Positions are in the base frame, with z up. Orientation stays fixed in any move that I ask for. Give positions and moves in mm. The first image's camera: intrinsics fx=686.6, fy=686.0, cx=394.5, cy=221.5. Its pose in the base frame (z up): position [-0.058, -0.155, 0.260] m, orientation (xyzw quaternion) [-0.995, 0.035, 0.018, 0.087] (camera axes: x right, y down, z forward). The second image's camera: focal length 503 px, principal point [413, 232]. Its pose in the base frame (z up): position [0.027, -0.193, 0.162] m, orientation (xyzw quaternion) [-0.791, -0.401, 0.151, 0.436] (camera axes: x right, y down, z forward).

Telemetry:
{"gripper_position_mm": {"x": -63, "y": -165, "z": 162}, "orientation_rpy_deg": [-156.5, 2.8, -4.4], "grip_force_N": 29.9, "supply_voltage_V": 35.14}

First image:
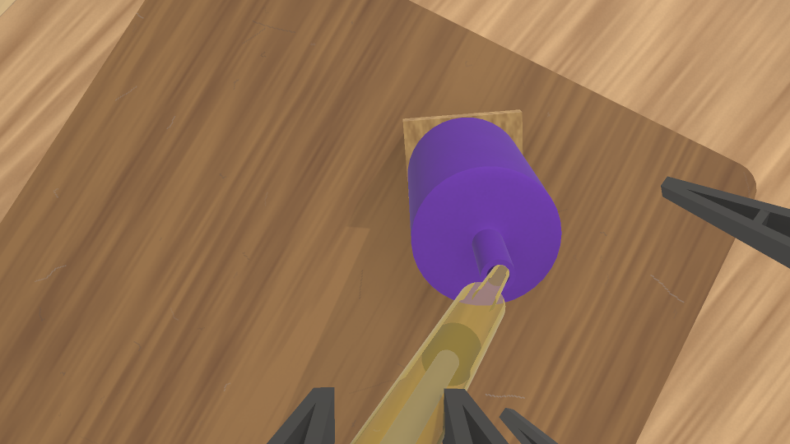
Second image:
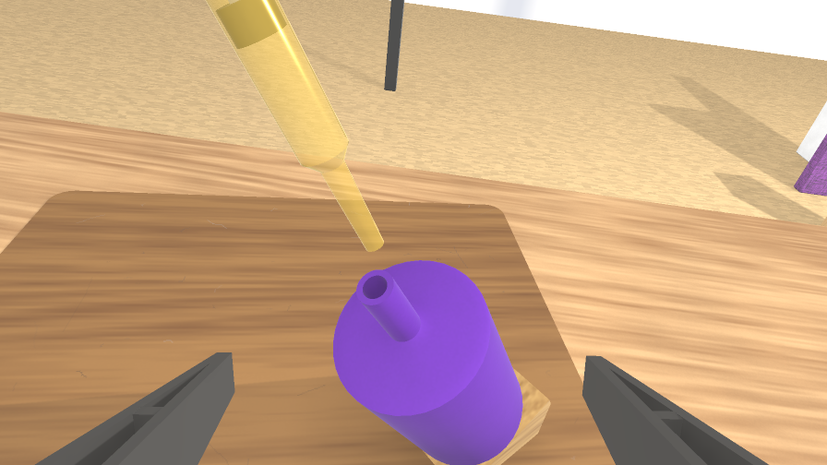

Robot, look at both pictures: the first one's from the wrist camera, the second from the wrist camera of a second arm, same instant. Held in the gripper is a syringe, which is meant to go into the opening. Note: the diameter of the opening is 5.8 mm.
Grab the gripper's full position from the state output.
{"x": -63, "y": -165, "z": 162}

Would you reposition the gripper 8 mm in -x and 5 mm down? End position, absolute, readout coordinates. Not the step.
{"x": -71, "y": -165, "z": 157}
